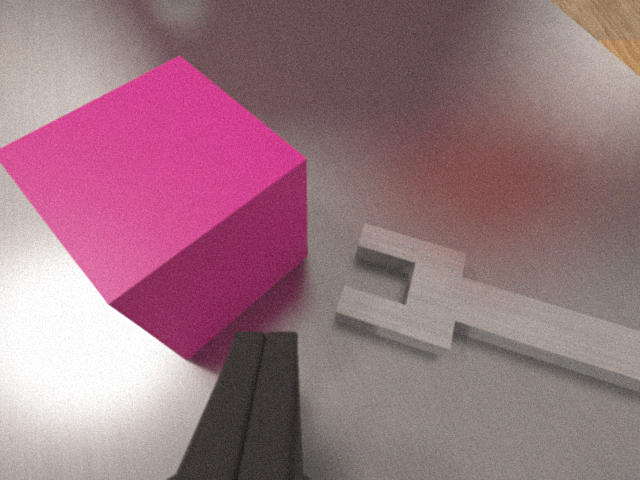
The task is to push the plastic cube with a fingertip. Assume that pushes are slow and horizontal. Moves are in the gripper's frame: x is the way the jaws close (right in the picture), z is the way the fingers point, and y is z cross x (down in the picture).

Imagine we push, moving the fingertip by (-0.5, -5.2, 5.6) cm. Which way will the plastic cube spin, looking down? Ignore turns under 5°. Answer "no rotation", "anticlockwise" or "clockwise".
anticlockwise

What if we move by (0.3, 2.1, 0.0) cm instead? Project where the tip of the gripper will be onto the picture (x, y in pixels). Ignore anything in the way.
(282, 429)

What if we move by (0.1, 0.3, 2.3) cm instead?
(279, 320)

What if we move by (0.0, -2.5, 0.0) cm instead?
(263, 260)

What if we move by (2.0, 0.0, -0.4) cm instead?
(354, 368)
